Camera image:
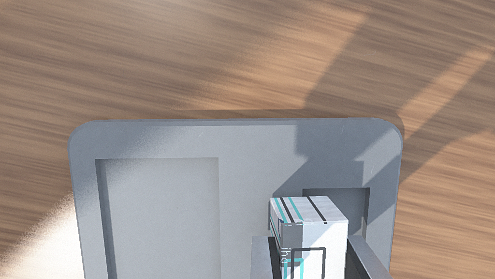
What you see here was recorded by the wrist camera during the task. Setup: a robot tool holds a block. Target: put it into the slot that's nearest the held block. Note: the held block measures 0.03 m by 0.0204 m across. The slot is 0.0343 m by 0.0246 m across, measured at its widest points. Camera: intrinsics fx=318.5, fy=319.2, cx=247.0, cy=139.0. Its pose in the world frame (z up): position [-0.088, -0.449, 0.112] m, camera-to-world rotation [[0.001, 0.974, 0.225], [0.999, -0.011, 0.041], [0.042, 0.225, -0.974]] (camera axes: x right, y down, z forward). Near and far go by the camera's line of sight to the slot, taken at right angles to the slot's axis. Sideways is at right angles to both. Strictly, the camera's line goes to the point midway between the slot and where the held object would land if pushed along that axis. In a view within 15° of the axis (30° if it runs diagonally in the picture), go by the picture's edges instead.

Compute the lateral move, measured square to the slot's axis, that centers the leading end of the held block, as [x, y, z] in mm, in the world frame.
[-0.5, 13.7, 0.0]
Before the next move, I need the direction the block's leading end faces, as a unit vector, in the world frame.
[0.03, -0.04, -1.00]
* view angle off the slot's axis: 33 degrees
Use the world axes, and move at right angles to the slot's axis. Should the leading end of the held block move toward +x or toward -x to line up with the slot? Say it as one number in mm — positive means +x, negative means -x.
-1
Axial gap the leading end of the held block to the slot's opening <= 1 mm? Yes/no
yes
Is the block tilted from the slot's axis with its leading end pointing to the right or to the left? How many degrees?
3 degrees left
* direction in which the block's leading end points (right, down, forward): [-0.08, -0.20, 0.98]
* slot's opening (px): (333, 231)
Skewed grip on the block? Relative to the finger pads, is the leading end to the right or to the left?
left
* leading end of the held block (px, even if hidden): (297, 235)
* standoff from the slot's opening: 1 mm
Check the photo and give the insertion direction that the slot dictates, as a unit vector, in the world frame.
[0.00, 0.00, -1.00]
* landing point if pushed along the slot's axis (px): (296, 233)
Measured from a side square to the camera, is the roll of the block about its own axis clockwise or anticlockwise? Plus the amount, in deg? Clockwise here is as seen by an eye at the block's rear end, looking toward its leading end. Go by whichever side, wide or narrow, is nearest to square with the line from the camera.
25 degrees clockwise
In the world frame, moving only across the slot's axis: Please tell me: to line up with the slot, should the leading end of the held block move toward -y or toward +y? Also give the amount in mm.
14 mm +y
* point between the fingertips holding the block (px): (306, 250)
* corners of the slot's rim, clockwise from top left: (302, 188), (370, 187), (362, 271), (299, 273)
